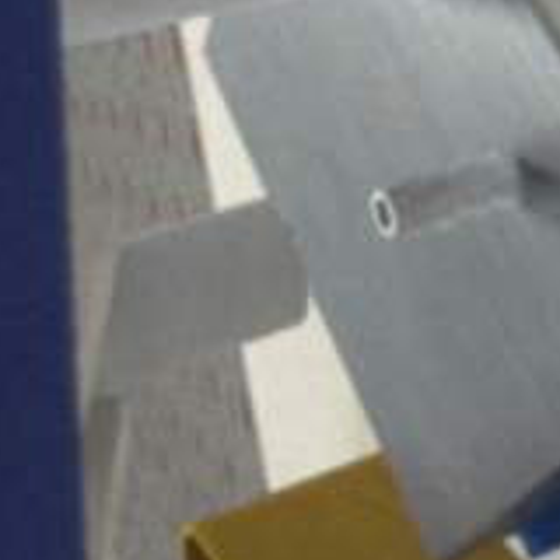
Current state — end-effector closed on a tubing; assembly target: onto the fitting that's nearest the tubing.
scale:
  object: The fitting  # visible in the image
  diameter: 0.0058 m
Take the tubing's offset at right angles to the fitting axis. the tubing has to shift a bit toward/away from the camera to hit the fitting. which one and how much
away, 11 mm
